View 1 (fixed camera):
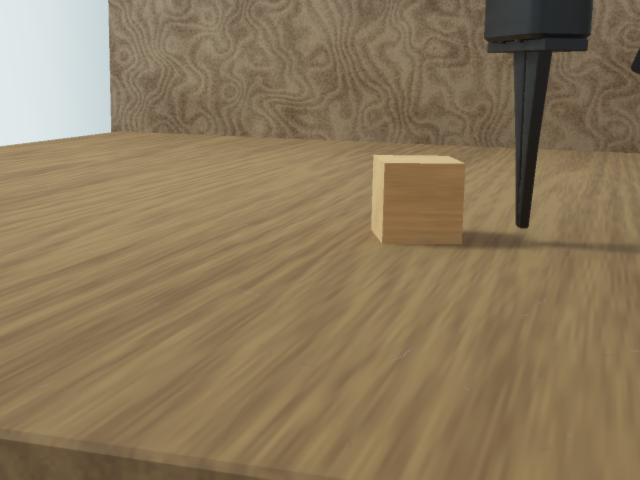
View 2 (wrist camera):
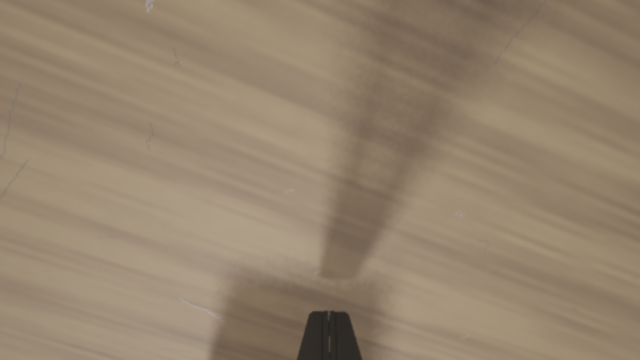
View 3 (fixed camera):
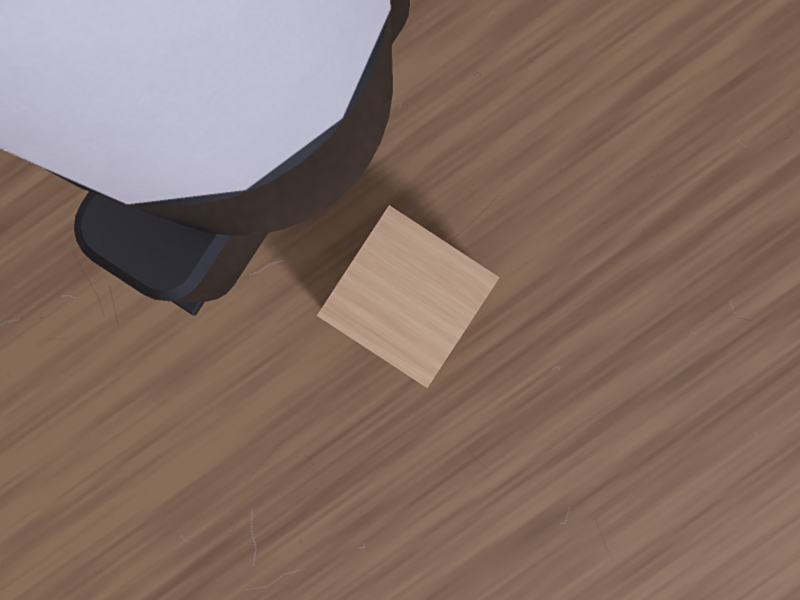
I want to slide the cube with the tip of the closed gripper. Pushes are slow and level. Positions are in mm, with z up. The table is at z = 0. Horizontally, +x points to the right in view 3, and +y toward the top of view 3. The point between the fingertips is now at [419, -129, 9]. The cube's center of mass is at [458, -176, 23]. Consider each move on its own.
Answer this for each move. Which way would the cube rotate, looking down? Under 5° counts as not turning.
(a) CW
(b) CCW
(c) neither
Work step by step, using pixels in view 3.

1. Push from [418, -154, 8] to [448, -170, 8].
Center of mass: [407, 297]
Path: [302, 240] to [379, 282]
The line of the push goes through the center of mass.
That leaves almost no lever to turn it.
Answer: c

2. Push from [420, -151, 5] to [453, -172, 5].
Center of mass: [407, 297]
Path: [308, 230] to [394, 287]
Looking along the push, its line passes 1 mm left of the center of mass.
That leaves almost no lever to turn it.
Answer: c

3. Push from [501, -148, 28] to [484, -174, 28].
Center of mass: [407, 297]
Path: [526, 218] to [478, 291]
Looking along the push, its line passes 20 mm left of the center of mass.
Pushing on the left turns it clockwise.
Answer: a
